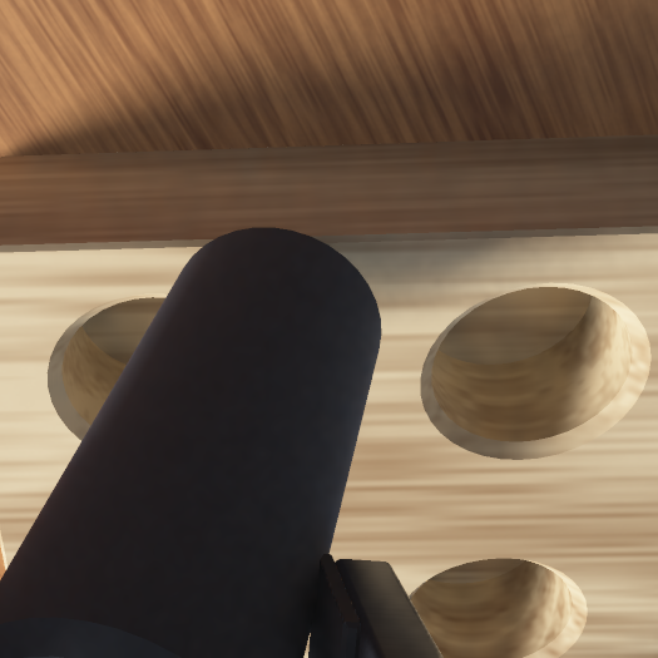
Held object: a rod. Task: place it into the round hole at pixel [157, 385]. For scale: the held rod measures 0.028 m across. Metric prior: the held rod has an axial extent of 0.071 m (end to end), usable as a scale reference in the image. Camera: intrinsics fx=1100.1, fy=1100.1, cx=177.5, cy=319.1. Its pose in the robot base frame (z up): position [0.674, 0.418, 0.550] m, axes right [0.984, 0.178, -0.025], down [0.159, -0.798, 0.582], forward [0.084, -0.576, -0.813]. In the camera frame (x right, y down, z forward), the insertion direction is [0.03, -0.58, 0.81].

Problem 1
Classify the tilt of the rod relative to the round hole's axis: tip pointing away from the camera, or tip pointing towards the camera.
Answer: Away

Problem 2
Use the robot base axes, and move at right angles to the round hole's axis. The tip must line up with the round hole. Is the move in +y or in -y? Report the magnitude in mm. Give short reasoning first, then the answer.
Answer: Move right ≈ -16.9 mm, along [0.98, 0.20, 0.00]
Move away from the camera ≈ 19.6 mm, along [0.20, -0.98, 0.00]
y: -16.9 × 0.2 + 19.6 × -0.98 = -22.6 mm
Answer: -y, 22.6 mm

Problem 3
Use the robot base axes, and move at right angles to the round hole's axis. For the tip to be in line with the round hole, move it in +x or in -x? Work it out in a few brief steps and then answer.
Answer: Move right ≈ -16.9 mm, along [0.98, 0.20, 0.00]
Move away from the camera ≈ 19.6 mm, along [0.20, -0.98, 0.00]
x: -16.9 × 0.98 + 19.6 × 0.2 = -12.6 mm
Answer: -x

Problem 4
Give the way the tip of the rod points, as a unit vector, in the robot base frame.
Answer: [0.26, -0.02, -0.97]

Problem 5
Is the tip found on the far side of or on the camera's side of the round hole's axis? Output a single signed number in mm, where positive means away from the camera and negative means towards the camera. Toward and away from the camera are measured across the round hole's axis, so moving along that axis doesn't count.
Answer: -19.6

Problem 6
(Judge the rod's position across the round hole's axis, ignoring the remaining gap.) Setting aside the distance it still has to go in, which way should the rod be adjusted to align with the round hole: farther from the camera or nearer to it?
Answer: Farther

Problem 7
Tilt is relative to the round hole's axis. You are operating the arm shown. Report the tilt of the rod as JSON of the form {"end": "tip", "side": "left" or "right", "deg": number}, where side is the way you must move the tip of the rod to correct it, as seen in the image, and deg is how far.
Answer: {"end": "tip", "side": "left", "deg": 15}

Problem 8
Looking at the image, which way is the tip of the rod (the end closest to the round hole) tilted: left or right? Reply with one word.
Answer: right

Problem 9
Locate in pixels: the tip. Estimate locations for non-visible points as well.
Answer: (277, 315)

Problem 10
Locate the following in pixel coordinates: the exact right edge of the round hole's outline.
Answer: (255, 385)

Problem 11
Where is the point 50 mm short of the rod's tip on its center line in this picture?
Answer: (170, 577)

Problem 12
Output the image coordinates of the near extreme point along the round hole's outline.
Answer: (154, 305)

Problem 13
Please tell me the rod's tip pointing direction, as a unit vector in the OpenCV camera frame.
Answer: [0.28, -0.51, 0.82]

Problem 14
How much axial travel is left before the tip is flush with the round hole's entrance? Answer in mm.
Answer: 9.5 mm

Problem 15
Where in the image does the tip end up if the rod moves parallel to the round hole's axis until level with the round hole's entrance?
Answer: (274, 276)

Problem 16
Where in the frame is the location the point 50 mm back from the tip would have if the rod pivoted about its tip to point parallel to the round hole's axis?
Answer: (302, 616)
